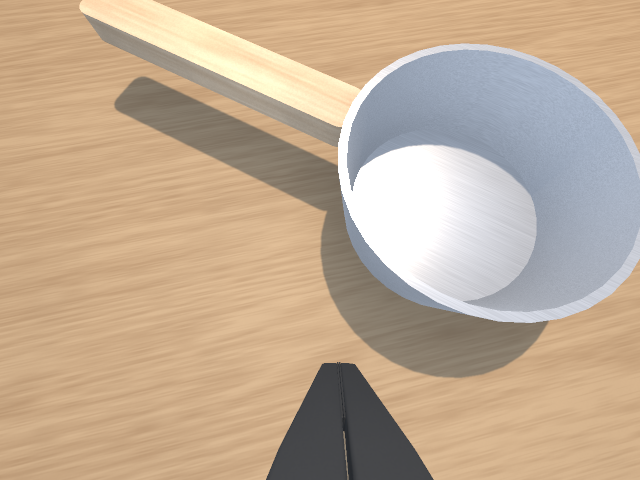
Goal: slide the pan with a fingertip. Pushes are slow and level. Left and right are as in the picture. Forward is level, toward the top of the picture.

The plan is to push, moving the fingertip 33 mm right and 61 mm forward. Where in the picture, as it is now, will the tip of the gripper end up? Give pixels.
(406, 225)

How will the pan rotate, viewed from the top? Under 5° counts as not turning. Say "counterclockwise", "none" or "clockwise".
none

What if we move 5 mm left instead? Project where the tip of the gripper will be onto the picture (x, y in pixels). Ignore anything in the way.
(327, 368)

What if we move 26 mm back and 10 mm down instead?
(337, 433)

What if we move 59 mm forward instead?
(335, 229)

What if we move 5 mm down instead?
(337, 366)

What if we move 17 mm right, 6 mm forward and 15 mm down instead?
(372, 348)

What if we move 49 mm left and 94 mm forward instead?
(236, 161)
